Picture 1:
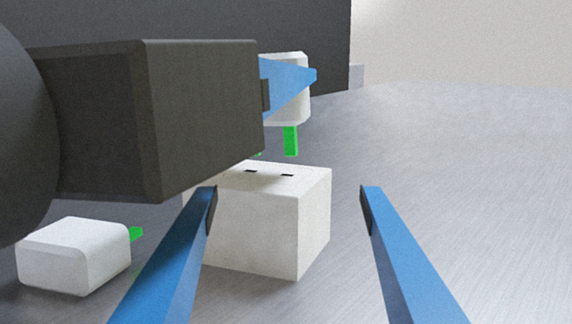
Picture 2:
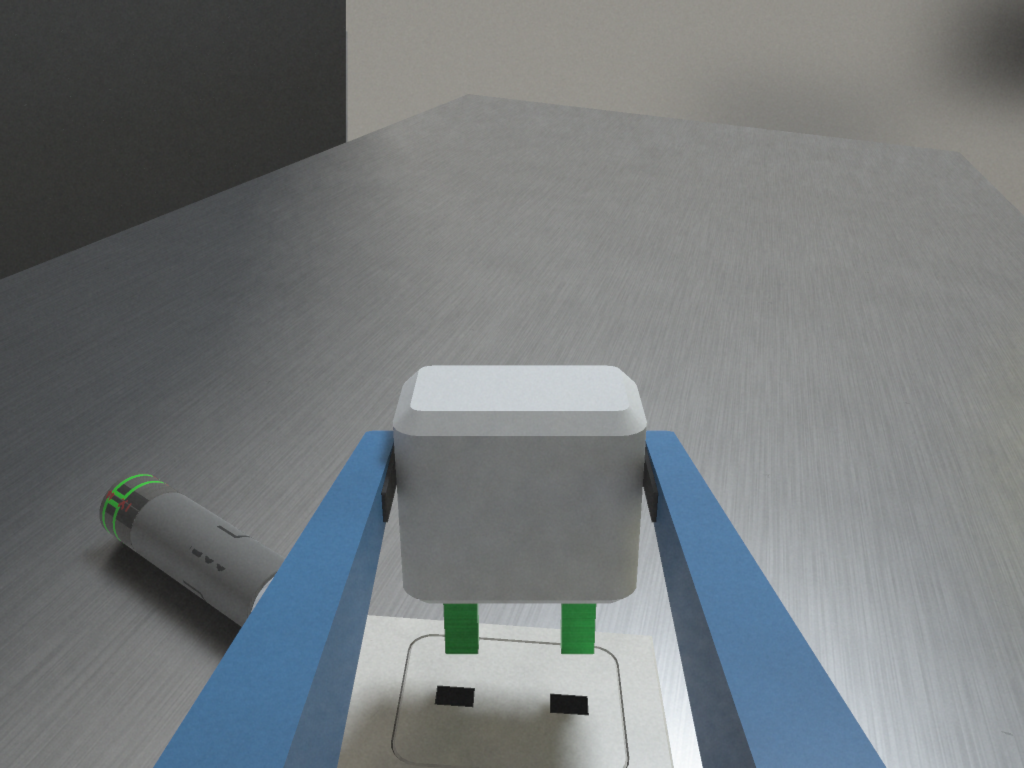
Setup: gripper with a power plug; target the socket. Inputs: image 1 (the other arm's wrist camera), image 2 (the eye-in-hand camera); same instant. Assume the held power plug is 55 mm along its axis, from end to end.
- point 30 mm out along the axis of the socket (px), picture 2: (524, 572)
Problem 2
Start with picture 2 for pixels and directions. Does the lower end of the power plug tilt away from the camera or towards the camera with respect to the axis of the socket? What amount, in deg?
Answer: towards, 1 degree
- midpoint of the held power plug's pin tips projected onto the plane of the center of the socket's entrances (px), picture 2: (516, 685)
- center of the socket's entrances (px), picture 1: (268, 172)
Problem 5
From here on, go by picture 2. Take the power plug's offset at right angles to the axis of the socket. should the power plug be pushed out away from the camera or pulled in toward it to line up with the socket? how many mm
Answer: pulled in toward the camera, 4.2 mm
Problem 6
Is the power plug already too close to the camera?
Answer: No
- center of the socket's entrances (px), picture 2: (512, 700)
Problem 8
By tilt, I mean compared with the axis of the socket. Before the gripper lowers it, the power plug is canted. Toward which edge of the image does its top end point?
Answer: Left
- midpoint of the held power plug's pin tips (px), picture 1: (272, 155)
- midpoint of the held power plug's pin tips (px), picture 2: (519, 649)
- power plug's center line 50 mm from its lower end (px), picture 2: (519, 415)
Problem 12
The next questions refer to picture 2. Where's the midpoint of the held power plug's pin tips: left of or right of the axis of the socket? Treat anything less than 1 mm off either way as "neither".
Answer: neither
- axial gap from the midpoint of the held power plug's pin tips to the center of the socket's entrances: 0.90 cm
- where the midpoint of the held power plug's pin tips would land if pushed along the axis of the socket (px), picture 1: (272, 171)
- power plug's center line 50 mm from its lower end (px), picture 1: (266, 63)
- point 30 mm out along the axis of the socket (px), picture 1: (268, 119)
